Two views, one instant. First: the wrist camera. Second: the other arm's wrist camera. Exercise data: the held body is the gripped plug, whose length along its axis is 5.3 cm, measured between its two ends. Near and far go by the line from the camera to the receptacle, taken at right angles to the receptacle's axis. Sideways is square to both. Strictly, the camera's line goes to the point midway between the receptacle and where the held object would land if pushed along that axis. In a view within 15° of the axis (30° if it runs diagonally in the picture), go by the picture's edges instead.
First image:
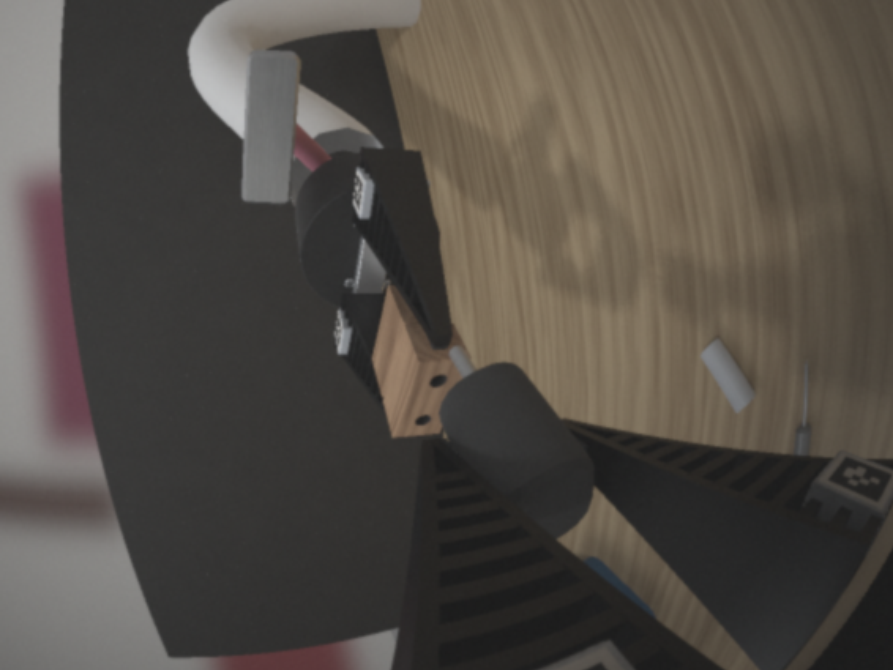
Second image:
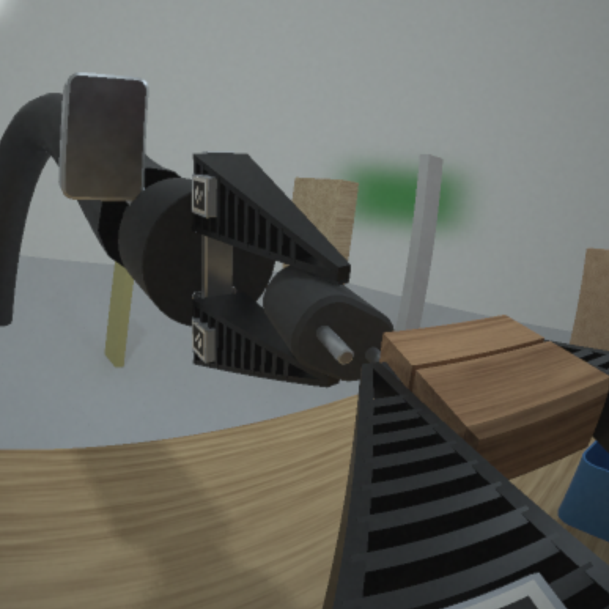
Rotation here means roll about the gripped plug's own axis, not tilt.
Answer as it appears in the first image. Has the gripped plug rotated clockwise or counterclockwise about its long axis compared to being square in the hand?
counterclockwise
